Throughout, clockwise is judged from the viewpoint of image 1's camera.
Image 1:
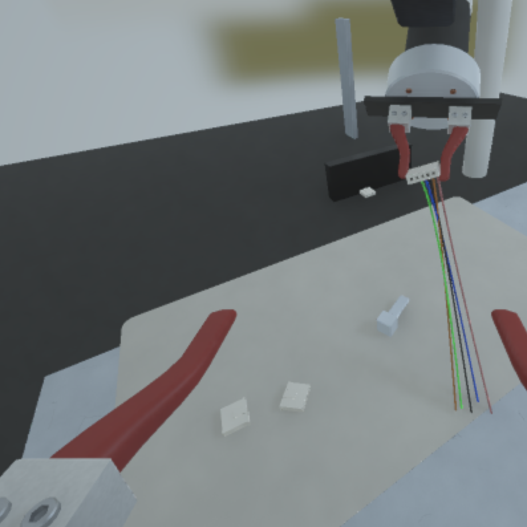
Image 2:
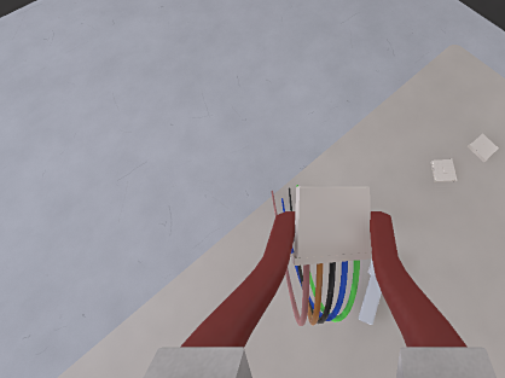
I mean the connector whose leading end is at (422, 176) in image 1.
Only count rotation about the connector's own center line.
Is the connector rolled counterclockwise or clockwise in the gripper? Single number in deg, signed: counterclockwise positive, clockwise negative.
19.4
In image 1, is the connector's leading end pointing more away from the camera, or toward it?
toward
